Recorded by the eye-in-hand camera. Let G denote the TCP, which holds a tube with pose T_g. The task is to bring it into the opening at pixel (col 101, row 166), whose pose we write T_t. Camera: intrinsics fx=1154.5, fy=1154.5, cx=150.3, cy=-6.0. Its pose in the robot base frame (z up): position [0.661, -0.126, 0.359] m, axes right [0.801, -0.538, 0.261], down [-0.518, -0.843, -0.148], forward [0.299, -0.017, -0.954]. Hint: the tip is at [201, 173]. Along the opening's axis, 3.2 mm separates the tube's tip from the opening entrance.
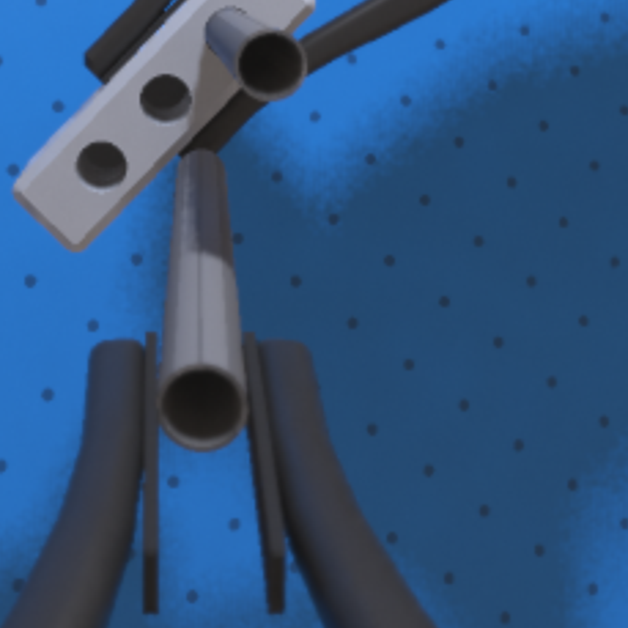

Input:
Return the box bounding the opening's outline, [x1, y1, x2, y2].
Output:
[75, 141, 127, 192]

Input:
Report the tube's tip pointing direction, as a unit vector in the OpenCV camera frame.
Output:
[0.04, -0.07, 1.00]

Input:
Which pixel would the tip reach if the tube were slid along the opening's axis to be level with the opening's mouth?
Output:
[200, 170]

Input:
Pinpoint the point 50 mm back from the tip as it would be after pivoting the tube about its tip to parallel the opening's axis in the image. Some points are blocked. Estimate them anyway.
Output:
[214, 227]

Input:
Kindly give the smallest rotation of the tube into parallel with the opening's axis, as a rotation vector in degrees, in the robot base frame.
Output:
[-1, 4, 0]

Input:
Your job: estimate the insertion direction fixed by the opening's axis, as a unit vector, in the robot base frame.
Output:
[0.31, 0.00, -0.95]

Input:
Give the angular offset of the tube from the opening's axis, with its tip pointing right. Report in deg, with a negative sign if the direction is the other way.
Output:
2

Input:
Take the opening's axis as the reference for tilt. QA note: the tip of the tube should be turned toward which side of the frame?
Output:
Left

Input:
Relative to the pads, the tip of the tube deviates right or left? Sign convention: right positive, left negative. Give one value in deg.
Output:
2

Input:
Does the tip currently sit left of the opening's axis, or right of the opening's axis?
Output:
Right

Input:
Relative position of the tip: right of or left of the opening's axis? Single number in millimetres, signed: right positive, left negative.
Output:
21

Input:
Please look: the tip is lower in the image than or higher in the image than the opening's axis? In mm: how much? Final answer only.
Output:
Lower, 1 mm

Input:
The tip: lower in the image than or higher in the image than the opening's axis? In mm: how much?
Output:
Lower, 1 mm

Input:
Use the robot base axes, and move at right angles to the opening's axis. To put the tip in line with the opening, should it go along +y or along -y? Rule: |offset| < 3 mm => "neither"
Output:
+y

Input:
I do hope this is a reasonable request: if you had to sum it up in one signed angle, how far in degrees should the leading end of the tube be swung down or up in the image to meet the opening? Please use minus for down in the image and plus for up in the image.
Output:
-3°

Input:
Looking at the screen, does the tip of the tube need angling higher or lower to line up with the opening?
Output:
Lower
